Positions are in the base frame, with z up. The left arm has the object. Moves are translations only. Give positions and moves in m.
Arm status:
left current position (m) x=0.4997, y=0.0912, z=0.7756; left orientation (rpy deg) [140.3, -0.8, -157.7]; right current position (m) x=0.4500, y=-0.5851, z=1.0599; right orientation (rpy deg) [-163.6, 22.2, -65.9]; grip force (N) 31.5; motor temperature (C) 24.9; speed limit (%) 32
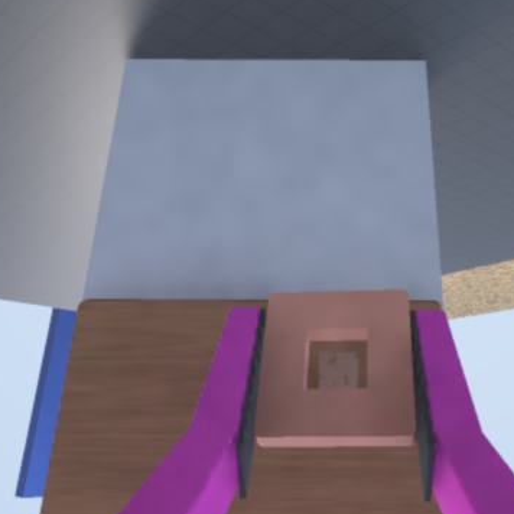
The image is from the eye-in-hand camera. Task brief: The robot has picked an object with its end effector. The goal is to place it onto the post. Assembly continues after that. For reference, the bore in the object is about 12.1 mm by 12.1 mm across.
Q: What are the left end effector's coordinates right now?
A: x=0.4997, y=0.0912, z=0.7756
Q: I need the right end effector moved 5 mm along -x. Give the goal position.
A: x=0.4450, y=-0.5851, z=1.0599
